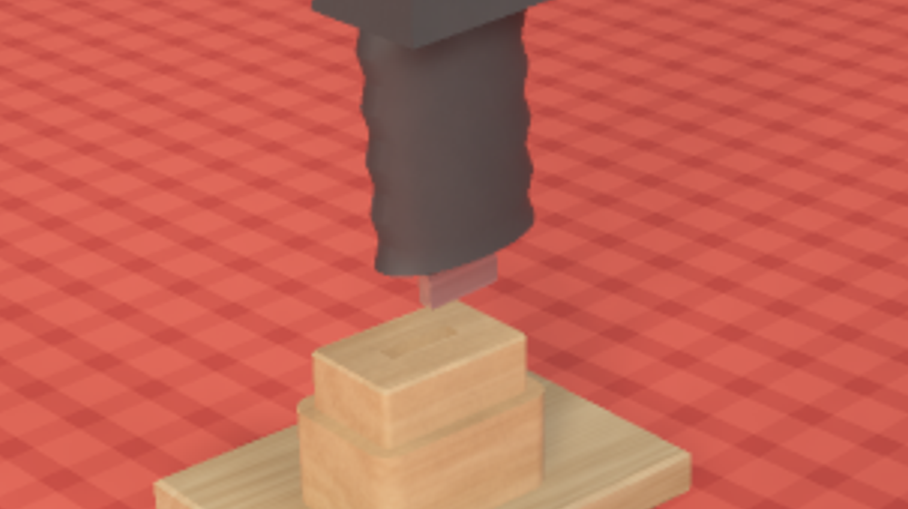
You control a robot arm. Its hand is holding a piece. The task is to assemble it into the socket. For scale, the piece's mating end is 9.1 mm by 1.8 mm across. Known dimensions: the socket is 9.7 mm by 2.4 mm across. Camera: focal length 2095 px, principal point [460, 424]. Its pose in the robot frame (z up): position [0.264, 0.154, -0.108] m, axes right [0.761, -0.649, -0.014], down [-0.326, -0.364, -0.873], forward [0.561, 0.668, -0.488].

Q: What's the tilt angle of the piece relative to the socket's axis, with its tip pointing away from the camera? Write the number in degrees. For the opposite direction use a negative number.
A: 2
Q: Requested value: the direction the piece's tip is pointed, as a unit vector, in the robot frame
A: [0.06, 0.00, -1.00]
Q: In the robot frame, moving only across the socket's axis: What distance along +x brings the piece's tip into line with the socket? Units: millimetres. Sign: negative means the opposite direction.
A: 4.4
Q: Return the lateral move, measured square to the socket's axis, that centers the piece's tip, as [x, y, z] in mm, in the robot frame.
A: [4.4, 12.2, 0.0]
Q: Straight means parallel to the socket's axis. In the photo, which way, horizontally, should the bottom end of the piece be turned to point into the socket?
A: Left
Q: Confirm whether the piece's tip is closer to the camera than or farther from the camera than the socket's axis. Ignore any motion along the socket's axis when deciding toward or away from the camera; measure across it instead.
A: closer
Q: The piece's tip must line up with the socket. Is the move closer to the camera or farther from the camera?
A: farther
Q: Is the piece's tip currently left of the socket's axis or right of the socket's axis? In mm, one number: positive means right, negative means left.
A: 4.4
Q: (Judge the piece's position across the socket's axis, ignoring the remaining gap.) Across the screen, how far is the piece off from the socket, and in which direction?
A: 4.4 mm to the right
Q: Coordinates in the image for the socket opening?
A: [419, 342]
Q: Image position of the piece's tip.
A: [459, 293]
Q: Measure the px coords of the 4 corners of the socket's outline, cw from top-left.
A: [379, 351], [446, 325], [460, 332], [392, 359]
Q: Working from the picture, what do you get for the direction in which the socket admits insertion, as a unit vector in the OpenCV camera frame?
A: [0.01, 0.87, 0.49]
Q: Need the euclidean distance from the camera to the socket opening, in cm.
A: 23.4 cm
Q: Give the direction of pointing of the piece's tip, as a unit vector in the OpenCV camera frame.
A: [0.06, 0.85, 0.52]
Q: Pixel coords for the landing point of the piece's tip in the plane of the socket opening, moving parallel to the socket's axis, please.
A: [460, 393]
